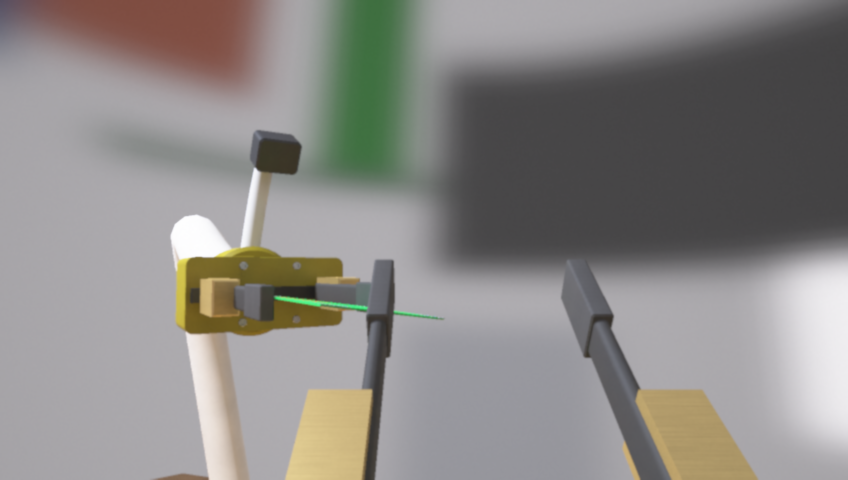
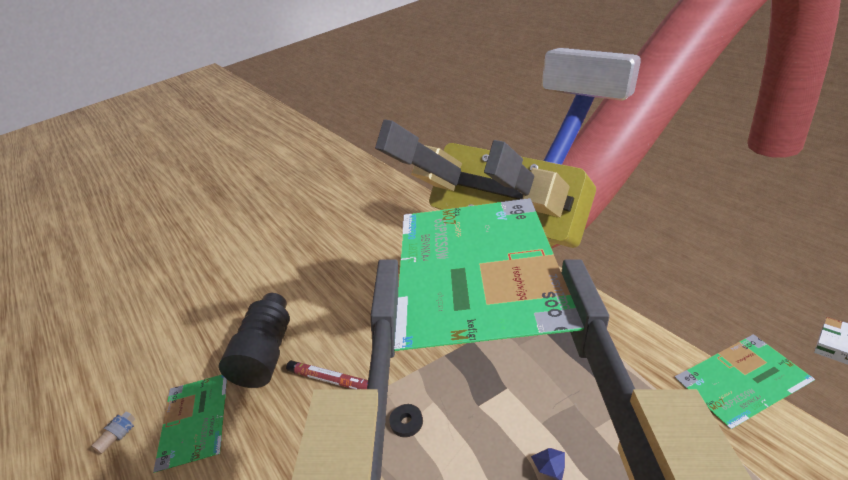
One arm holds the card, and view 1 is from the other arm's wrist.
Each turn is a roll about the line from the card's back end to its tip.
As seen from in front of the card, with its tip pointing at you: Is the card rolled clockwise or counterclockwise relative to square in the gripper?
clockwise
